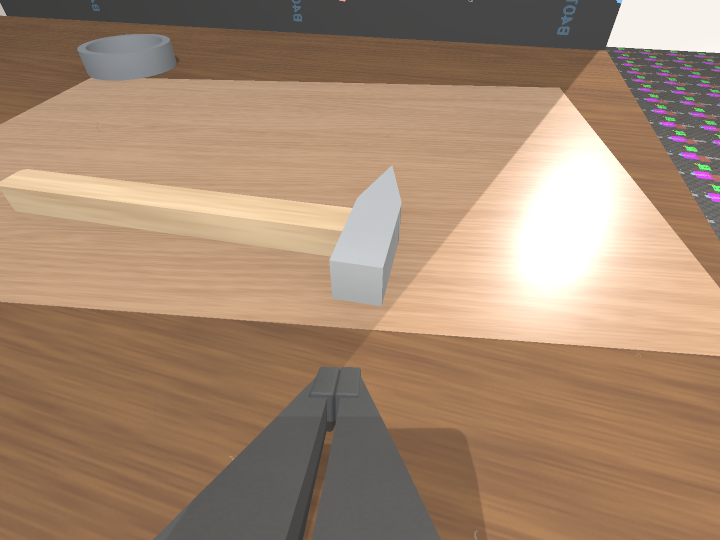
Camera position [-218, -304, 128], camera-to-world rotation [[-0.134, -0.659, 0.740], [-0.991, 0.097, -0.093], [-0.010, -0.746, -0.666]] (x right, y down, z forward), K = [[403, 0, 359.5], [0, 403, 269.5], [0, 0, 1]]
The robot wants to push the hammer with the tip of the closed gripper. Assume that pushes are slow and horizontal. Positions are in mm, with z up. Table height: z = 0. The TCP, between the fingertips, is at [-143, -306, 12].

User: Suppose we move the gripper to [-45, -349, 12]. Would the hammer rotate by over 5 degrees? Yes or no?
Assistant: Yes
